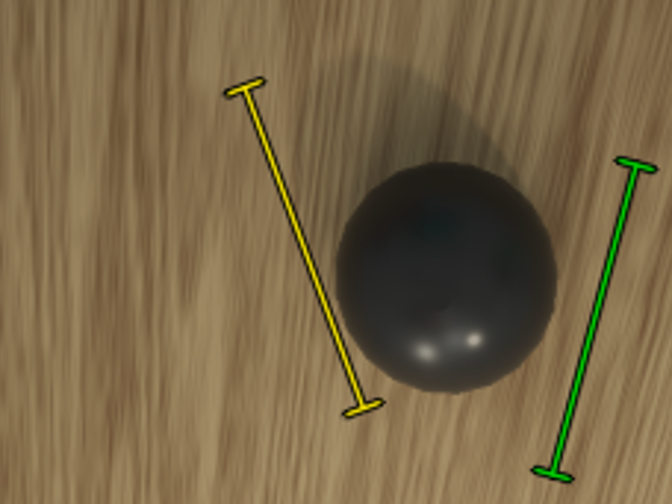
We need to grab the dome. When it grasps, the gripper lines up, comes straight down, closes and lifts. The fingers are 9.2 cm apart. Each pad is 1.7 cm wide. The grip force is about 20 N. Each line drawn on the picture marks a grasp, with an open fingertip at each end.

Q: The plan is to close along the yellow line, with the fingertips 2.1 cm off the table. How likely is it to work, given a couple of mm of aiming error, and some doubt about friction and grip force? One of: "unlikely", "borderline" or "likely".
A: unlikely
